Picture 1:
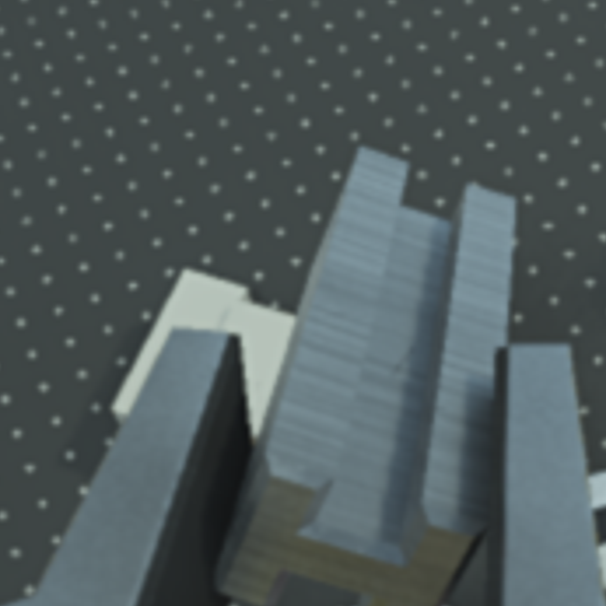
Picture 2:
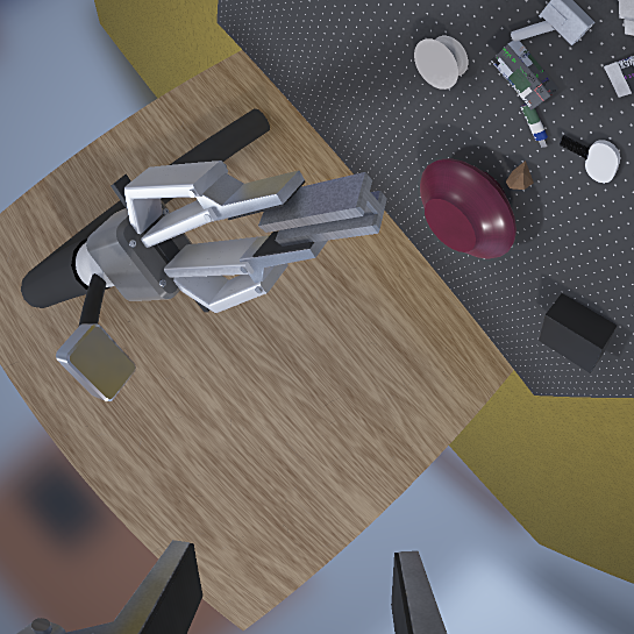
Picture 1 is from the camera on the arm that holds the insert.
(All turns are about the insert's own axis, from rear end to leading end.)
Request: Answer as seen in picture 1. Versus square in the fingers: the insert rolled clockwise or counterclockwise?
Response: Clockwise
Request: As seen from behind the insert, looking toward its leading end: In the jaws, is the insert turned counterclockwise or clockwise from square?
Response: Clockwise
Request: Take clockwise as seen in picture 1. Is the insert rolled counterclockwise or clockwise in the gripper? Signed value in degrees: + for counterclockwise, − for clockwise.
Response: -20
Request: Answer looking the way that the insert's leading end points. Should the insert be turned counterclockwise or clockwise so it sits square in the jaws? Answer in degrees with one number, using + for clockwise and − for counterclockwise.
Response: -20
